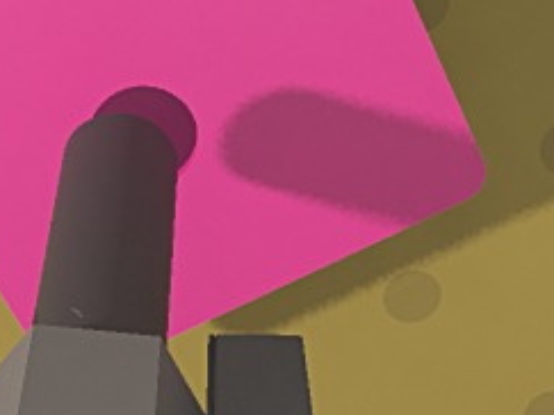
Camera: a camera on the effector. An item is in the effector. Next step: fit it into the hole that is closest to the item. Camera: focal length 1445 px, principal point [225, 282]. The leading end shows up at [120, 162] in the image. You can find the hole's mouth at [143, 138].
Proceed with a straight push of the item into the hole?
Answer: Not yet. Tilt the item's tail end 4 degrees right and 11 degrees toward the camera, pivoting on its leading end. Shift the item 3.2 mm right and 3.2 mm away from the camera. Then slide it straight in.
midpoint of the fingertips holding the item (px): [95, 374]
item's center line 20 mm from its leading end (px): [109, 250]
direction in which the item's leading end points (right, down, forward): [0.01, -0.60, 0.80]
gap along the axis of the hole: 18.0 mm
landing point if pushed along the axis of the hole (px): [121, 117]
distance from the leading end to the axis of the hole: 4.5 mm
